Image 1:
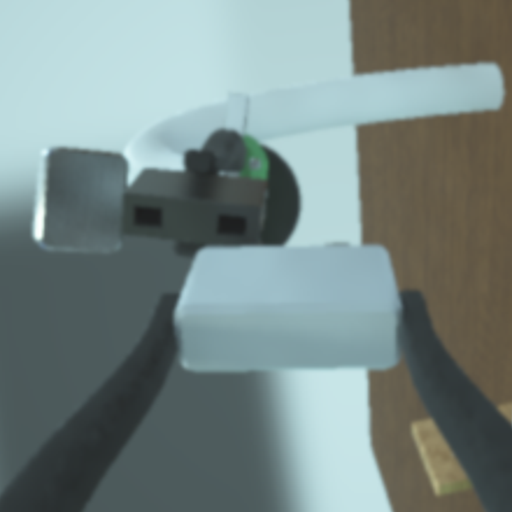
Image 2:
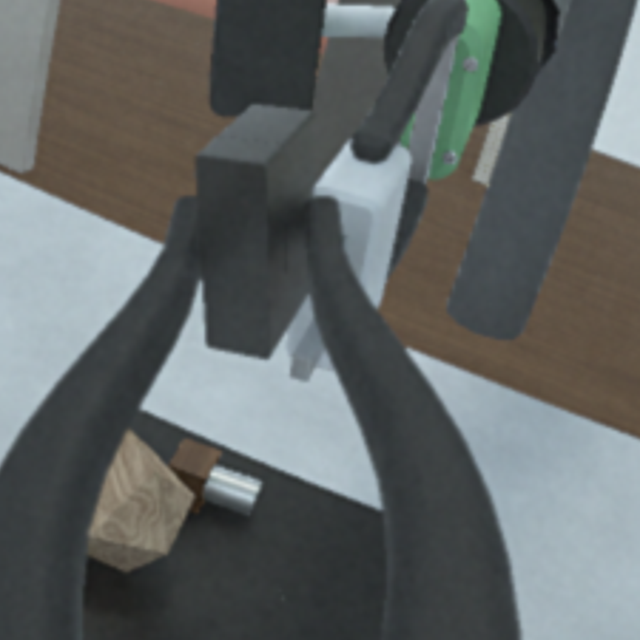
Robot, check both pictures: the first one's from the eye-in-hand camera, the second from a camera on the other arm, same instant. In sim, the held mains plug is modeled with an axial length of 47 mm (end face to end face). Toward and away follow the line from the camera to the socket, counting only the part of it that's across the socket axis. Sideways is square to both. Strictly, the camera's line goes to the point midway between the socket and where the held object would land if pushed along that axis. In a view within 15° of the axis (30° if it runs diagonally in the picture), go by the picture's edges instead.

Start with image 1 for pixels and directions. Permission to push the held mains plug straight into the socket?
No. Turn the held mains plug 8° clockwise, as seen from its back end. Shift the held mains plug 27.7 mm left. Then push it straight in.
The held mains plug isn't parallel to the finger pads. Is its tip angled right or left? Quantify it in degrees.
0°
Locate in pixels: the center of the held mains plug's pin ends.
(294, 249)
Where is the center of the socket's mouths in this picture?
(189, 221)
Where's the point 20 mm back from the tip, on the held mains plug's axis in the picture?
(291, 282)
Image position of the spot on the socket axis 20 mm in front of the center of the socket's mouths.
(175, 251)
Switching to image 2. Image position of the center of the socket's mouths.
(283, 200)
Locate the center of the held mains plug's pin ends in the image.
(306, 327)
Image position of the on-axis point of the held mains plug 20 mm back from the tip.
(335, 277)
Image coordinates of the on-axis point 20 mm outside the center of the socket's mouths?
(316, 159)
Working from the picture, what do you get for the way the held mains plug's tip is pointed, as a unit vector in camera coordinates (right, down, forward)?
[-0.31, 0.41, -0.86]
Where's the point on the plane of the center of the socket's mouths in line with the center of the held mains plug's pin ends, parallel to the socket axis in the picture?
(305, 329)
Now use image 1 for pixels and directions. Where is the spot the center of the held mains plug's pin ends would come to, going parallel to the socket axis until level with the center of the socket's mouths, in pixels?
(294, 248)
